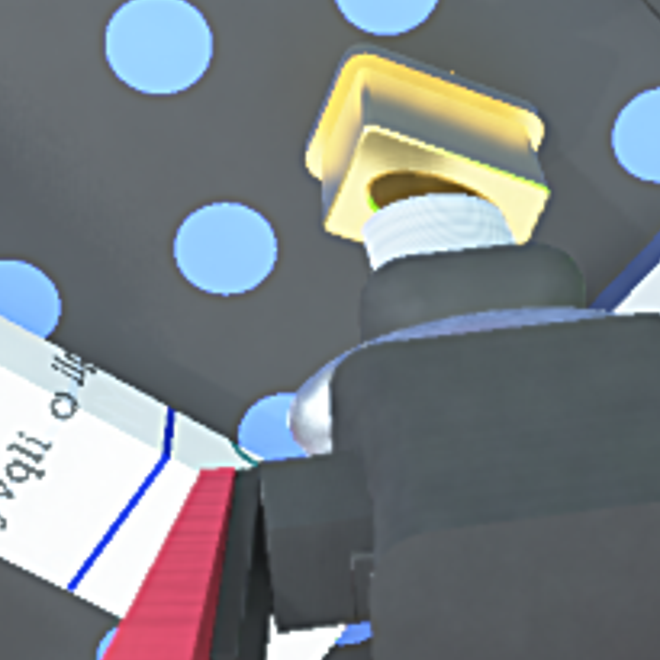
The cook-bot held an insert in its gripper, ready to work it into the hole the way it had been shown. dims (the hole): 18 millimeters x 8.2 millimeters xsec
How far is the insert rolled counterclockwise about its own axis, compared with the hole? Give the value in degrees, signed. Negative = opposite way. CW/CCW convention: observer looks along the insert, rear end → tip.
25
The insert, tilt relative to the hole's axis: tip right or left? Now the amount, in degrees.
left, 5°
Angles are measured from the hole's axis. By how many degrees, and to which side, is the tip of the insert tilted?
5° to the left
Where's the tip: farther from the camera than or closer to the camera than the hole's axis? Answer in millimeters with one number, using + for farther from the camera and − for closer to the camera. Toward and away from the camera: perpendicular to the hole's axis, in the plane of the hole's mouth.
-4.3
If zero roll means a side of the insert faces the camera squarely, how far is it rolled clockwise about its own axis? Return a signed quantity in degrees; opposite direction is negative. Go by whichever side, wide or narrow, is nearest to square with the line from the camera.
17
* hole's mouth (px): [436, 210]
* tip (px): [432, 221]
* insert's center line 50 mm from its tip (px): [518, 442]
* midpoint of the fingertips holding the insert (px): [514, 520]
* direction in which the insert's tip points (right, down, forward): [-0.15, -0.32, 0.93]
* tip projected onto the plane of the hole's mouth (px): [425, 181]
